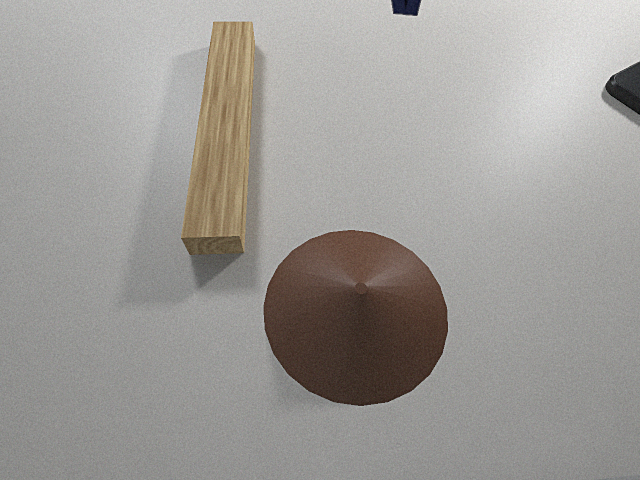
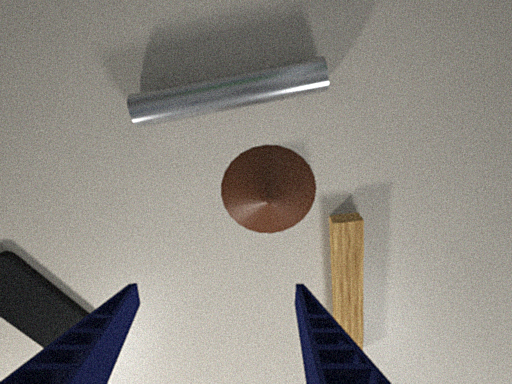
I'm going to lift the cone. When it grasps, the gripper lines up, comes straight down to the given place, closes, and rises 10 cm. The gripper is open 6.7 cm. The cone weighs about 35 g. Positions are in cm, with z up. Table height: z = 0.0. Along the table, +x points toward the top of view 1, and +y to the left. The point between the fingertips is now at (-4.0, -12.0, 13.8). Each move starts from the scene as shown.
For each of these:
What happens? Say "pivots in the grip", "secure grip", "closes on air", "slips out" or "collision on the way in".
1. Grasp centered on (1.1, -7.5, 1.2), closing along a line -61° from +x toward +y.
collision on the way in
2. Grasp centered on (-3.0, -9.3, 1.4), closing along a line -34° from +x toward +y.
slips out
